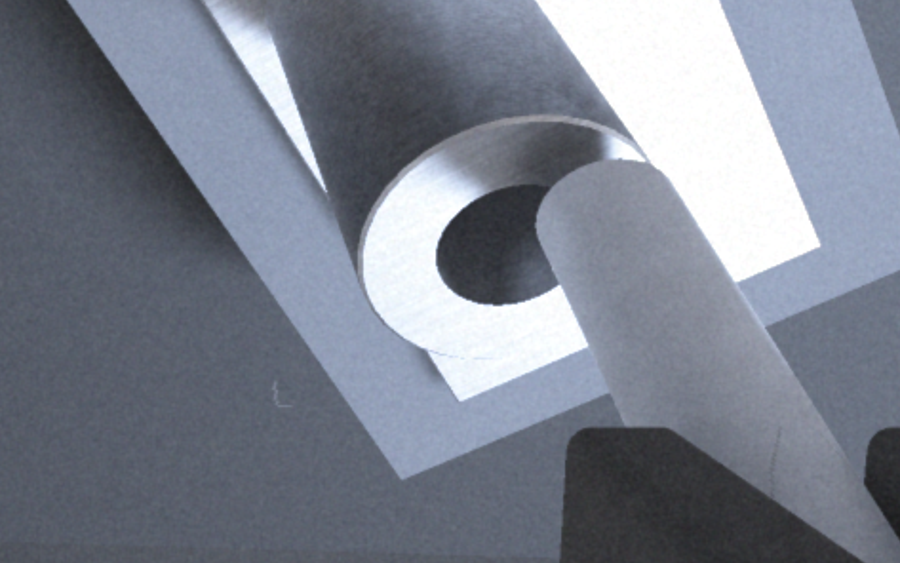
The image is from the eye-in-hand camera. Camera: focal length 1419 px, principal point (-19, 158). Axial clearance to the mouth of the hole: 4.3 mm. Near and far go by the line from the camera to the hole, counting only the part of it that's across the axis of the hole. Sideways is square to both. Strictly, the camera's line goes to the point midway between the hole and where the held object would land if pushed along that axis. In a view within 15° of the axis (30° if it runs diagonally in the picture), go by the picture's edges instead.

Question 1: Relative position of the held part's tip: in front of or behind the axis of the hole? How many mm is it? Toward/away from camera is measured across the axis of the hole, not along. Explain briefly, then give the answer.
Tip at (606, 215), hole at (512, 246)
Gap along the axis ≈ 4.3 mm
Pushed straight in, it lands at (588, 186)
Its miss has a component of 21.7 px toward the viewer
Scale that way ≈ 8.77 px/mm
Offset = 21.7 / 8.77 = 2.5 mm
So: 2.5 mm in front
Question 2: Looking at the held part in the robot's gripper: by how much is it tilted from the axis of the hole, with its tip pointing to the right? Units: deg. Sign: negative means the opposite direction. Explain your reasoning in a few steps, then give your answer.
Tip at (606, 215)
20 mm back along its center line: (694, 375)
If it were straight, that would be at (708, 376)
The difference has a component of 12.2 px to the left
At about 14.78 px/mm, that's 12.2 / 14.78 = 0.8 mm
Its back end leans asin(0.8 / 20) = 2° that way, so its tip points to the right
So: 2
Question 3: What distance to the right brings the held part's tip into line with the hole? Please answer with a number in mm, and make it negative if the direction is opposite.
-8.1
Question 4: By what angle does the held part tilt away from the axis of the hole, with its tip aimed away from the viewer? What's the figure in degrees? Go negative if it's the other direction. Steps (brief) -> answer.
Tip at (606, 215)
20 mm back along its center line: (694, 375)
If it were straight, that would be at (708, 376)
The difference has a component of 5.8 px toward the viewer
At about 9.72 px/mm, that's 5.8 / 9.72 = 0.6 mm
Its back end leans asin(0.6 / 20) = 2° that way, so its tip points away from the viewer
So: 2
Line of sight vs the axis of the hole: 42 deg
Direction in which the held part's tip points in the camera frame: [0.05, -0.55, 0.83]
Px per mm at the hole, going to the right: 11.7
